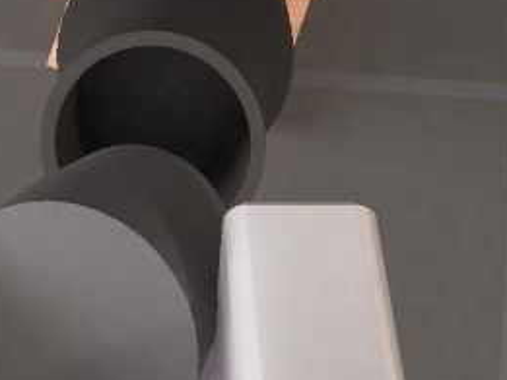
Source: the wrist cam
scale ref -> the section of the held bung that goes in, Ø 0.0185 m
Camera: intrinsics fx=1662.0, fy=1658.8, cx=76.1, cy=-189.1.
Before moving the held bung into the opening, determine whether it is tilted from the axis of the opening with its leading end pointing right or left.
right
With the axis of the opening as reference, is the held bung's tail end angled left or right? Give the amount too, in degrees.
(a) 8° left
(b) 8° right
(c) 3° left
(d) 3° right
a
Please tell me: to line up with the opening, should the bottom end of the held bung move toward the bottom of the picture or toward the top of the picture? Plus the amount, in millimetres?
up, 3.9 mm
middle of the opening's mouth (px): (152, 143)
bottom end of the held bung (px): (136, 241)
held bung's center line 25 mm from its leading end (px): (60, 337)
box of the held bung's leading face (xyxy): [42, 144, 233, 339]
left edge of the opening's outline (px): (54, 141)
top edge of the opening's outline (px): (152, 45)
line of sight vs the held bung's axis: 19°
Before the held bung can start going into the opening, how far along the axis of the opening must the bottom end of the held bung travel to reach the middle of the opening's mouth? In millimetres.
Can't tell exactly from nearly end-on: probably 7 to 25 mm. A look from the side would help.
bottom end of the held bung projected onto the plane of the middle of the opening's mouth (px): (149, 183)
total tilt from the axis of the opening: 8°
